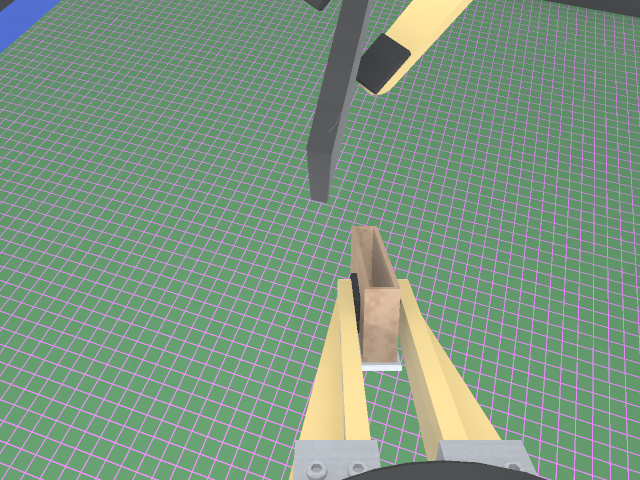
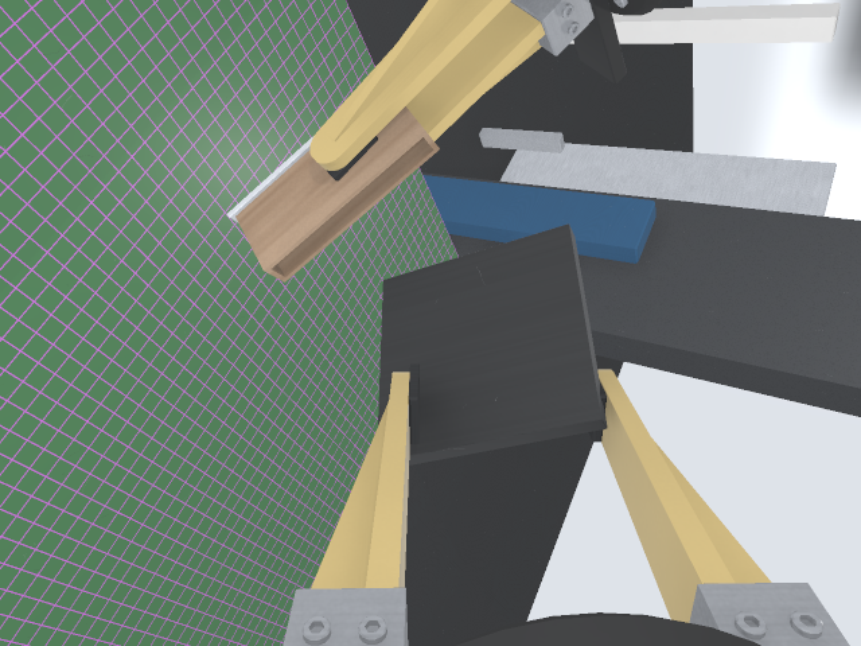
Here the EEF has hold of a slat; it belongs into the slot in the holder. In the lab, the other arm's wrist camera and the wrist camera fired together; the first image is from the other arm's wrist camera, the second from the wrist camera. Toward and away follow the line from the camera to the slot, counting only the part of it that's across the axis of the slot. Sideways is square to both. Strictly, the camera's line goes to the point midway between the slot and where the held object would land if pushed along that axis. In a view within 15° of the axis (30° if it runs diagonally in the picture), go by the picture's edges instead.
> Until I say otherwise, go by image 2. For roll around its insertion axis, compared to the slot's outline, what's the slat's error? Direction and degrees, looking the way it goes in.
Clockwise 3°
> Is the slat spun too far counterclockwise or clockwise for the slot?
Clockwise
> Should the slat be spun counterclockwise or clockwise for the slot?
Counterclockwise
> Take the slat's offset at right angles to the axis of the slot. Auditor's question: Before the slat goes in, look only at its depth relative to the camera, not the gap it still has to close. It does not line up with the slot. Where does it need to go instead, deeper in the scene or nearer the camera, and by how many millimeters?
Nearer the camera, 15.9 mm
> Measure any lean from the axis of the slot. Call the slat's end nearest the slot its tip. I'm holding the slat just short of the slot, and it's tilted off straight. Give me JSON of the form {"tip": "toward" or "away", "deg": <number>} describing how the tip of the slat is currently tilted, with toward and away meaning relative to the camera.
{"tip": "away", "deg": 11}
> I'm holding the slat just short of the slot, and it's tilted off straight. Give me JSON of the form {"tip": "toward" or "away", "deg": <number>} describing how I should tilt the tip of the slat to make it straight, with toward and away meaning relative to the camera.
{"tip": "toward", "deg": 11}
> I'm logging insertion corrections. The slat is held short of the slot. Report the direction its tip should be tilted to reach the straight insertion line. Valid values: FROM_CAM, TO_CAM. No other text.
TO_CAM
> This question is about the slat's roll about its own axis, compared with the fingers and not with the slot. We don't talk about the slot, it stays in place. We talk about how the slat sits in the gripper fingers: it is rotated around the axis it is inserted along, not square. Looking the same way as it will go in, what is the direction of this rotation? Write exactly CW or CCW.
CCW
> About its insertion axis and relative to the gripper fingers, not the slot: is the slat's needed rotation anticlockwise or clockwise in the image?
clockwise
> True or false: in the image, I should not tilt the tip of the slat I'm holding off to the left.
False
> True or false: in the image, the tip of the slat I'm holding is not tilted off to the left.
True
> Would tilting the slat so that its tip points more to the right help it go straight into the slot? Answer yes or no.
no
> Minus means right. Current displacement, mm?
-21.7 mm
